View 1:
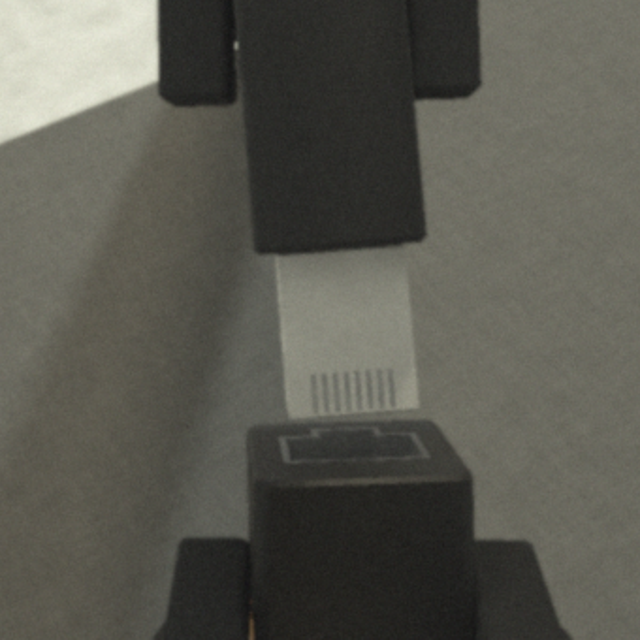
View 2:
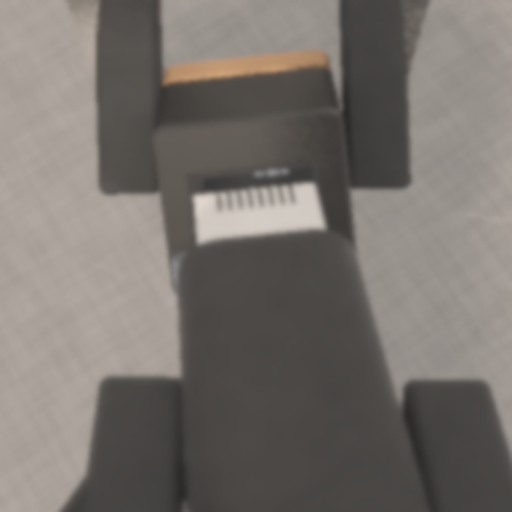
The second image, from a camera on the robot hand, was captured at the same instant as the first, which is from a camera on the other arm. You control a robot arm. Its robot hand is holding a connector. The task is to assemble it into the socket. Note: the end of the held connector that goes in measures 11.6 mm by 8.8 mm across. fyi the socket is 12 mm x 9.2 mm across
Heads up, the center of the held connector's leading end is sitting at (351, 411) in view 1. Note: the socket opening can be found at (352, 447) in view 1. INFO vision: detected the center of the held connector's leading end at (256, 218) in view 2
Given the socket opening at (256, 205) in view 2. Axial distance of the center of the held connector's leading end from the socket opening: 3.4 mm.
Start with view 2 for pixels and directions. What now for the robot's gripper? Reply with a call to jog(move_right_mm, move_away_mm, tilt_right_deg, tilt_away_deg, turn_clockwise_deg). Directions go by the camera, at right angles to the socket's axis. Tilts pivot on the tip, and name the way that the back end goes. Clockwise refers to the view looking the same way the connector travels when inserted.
jog(0.0, 0.0, -4, -7, -1)
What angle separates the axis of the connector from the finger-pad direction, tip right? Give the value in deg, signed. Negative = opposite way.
-3
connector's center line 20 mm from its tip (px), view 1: (333, 195)
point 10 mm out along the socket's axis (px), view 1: (350, 340)
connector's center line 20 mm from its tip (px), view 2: (275, 333)
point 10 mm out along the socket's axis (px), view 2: (257, 244)
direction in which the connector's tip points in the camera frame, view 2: [-0.03, -0.31, 0.95]
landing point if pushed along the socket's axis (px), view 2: (256, 206)
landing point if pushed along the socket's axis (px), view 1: (352, 447)
